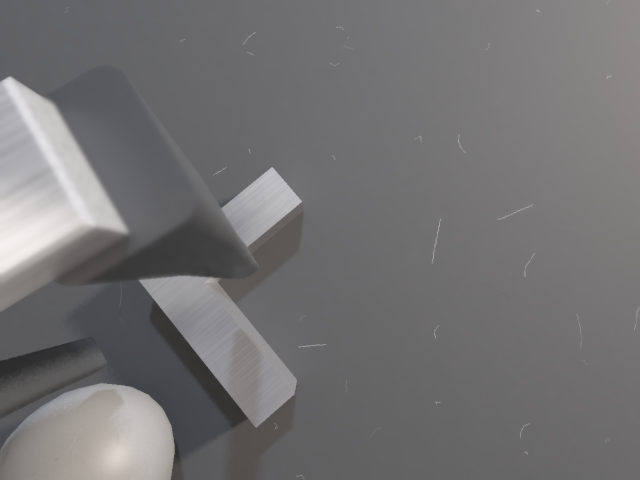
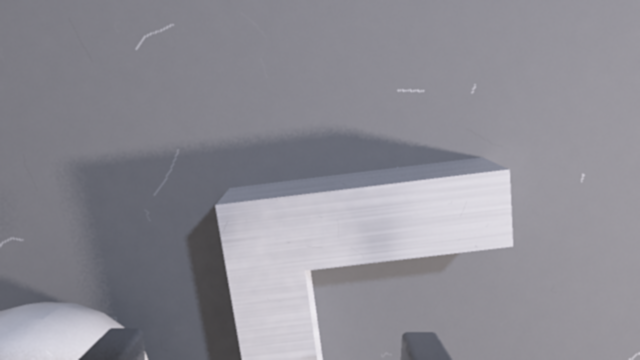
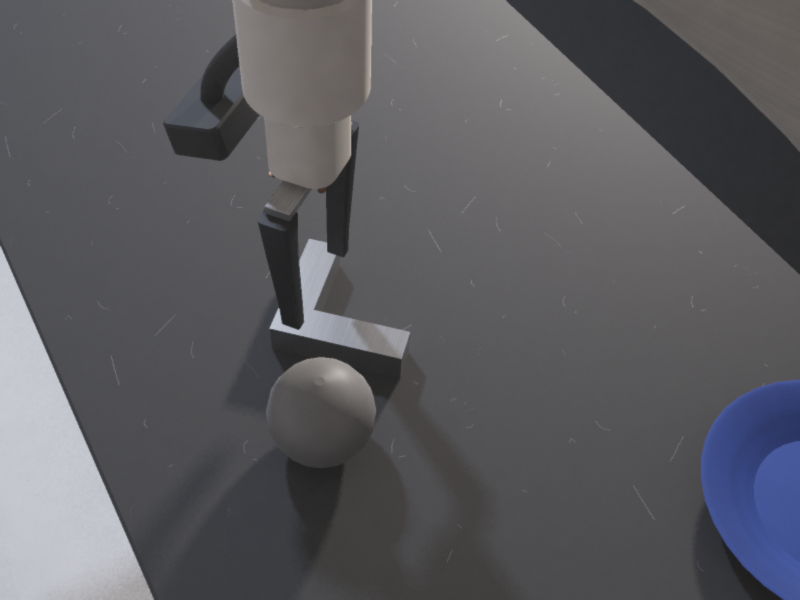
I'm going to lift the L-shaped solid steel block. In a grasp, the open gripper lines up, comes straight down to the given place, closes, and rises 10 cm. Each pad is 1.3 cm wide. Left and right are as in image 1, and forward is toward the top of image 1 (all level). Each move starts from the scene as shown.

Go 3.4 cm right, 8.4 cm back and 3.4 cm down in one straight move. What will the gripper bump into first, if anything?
The ball

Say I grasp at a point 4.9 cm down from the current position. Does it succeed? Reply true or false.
true

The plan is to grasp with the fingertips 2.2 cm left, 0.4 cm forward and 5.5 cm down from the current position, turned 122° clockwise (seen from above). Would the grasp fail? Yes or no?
Yes
